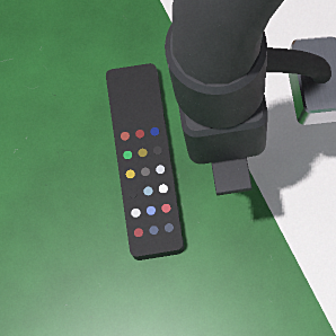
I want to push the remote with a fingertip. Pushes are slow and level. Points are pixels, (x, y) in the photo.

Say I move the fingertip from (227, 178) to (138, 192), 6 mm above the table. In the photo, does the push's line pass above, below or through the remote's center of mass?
Below it

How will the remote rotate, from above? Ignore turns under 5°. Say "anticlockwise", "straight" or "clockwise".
clockwise
